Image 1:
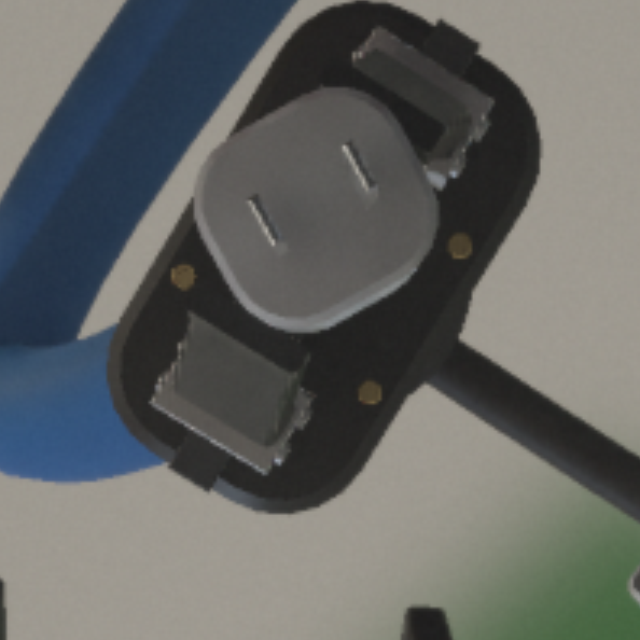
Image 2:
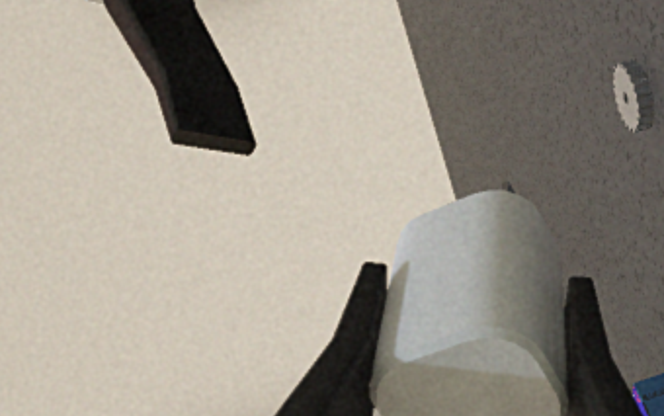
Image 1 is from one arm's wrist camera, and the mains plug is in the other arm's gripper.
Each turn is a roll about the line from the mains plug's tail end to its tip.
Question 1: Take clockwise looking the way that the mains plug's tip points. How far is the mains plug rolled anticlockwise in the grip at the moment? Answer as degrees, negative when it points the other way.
29

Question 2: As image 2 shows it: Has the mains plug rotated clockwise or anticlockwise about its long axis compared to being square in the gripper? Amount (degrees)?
29 degrees anticlockwise

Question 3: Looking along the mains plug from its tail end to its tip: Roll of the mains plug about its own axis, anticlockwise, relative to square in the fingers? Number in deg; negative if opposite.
29

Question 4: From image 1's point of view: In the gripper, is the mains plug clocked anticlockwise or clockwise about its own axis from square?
clockwise
